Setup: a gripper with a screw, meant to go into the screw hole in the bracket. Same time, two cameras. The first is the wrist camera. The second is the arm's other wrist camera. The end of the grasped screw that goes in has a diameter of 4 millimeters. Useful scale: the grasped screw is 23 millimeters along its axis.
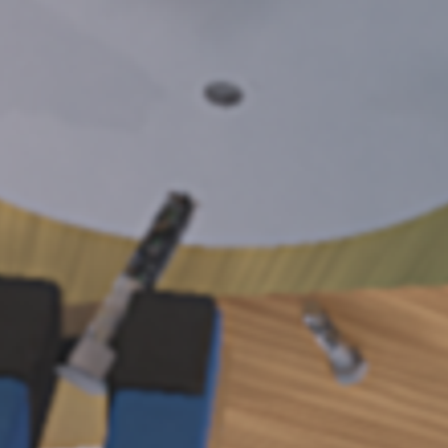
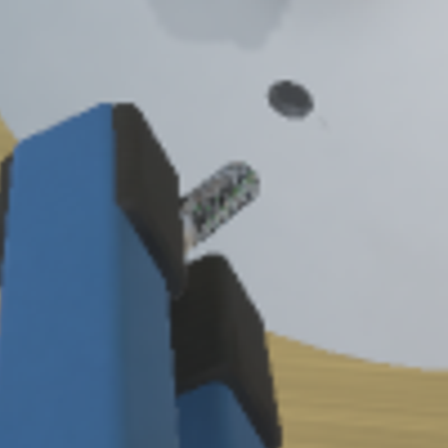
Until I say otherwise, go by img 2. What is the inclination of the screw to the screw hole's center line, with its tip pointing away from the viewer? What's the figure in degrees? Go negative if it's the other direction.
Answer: +12
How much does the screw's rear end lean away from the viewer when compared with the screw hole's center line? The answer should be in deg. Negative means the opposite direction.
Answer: -12
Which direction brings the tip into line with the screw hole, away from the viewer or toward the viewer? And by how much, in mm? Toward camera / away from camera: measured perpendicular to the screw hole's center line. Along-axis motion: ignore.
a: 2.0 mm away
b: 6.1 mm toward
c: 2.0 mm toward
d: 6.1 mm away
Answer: a
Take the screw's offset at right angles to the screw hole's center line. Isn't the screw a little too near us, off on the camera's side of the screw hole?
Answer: Yes
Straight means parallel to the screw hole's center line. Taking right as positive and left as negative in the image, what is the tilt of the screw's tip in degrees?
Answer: 18°
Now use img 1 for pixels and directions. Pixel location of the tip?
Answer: x=185, y=199
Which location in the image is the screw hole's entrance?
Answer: x=223, y=94
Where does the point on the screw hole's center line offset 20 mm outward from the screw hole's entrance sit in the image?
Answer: x=202, y=246
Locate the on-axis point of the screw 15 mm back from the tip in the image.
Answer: x=118, y=315
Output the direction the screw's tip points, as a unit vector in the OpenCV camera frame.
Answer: [0.43, -0.81, 0.39]
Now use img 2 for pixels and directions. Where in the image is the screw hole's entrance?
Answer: x=290, y=100
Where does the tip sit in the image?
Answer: x=242, y=180
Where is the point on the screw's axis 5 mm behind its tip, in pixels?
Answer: x=214, y=201
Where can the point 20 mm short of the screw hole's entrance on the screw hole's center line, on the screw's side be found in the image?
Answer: x=236, y=244
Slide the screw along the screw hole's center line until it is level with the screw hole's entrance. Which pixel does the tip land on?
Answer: x=281, y=80
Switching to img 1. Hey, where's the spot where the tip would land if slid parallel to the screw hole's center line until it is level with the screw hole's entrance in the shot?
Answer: x=201, y=91
